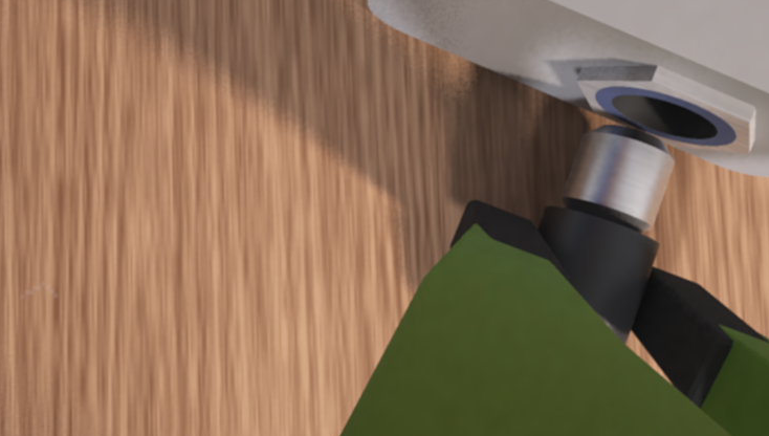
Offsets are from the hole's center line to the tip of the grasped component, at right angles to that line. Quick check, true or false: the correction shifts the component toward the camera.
True
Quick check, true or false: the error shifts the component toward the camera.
False
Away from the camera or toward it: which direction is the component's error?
Away from the camera.
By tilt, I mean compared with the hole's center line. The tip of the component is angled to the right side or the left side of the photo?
It is angled to the left side.
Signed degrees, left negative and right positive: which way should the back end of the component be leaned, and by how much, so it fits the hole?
-2°
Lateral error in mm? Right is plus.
-3 mm
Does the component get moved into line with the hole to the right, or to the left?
right
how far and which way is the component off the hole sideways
3 mm left
